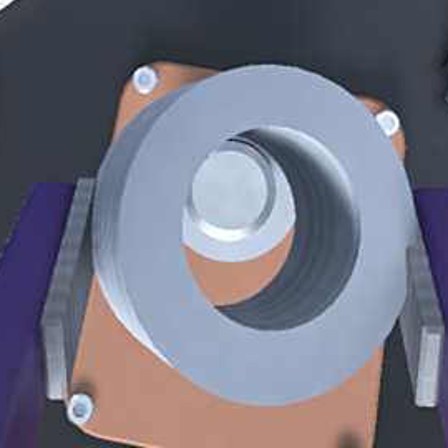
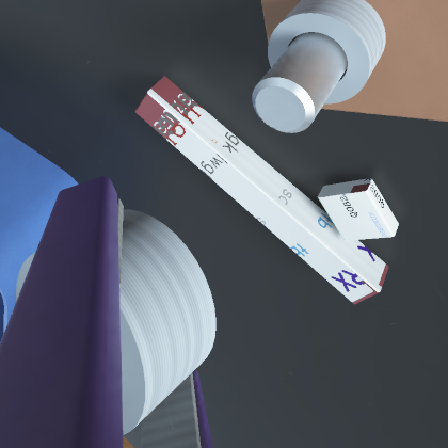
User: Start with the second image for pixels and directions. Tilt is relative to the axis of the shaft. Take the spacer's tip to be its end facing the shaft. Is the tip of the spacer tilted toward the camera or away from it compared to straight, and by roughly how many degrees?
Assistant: Away from the camera, 11°
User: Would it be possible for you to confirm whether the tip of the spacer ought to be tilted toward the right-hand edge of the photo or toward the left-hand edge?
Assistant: It ought to be tilted toward the left-hand edge.
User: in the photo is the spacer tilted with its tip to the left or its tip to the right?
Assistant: right
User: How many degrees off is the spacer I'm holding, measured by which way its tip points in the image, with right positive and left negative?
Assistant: 14°
